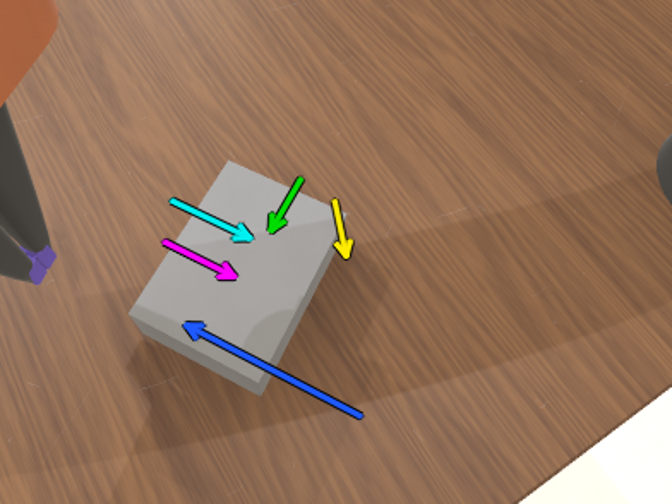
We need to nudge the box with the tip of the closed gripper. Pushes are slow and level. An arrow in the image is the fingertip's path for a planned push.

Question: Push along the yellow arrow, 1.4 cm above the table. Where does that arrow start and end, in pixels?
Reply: From (334, 201) to (346, 256)

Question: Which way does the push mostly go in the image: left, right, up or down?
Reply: down

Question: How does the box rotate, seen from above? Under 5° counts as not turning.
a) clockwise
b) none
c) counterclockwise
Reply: a
